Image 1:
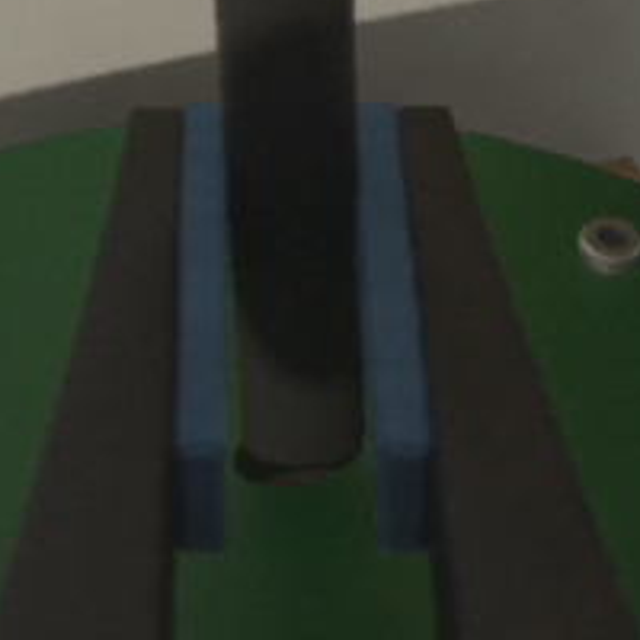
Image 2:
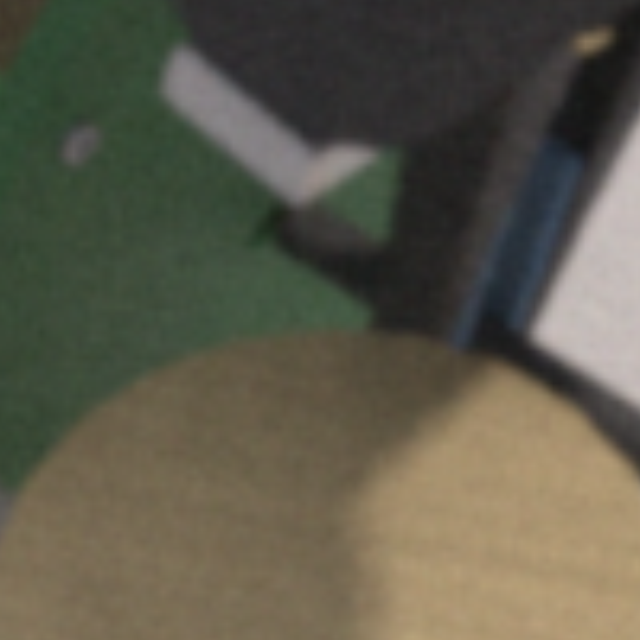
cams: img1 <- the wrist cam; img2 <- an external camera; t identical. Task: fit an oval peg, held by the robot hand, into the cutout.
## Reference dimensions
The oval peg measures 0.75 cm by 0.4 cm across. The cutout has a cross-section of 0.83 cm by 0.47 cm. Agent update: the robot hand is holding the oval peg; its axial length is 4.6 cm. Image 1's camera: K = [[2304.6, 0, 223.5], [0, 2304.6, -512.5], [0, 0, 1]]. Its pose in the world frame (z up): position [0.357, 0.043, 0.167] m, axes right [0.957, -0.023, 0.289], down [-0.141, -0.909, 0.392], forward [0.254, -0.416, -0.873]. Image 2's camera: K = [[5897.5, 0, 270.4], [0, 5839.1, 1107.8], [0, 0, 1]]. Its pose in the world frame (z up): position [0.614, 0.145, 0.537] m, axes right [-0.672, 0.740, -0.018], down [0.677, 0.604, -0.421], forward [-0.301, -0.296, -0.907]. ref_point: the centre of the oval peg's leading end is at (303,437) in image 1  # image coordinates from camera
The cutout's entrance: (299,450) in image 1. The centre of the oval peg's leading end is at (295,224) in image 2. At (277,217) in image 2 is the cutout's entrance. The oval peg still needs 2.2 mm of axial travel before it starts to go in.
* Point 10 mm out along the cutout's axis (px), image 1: (297,326)
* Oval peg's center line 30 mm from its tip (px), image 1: (286,61)
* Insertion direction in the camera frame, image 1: [0.02, 0.91, 0.42]
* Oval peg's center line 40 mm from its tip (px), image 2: (630,438)
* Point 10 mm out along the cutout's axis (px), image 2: (356,276)
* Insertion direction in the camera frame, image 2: [-0.74, -0.60, 0.30]
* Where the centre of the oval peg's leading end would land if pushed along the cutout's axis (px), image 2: (278,211)
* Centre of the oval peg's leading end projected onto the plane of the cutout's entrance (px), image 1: (304,463)
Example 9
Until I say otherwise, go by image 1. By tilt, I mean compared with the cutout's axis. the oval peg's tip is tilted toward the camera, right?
no
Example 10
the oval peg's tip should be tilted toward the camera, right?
yes
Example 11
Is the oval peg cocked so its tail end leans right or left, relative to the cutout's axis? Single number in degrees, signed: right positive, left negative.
-1
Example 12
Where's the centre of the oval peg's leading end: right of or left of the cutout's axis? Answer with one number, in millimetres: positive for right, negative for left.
0
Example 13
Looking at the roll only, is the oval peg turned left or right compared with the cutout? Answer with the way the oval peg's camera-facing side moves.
Left
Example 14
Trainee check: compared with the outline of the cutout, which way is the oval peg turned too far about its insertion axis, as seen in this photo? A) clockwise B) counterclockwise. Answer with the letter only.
A
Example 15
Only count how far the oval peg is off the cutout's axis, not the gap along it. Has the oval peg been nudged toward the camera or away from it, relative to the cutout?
Toward it
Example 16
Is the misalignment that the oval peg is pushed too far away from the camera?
No
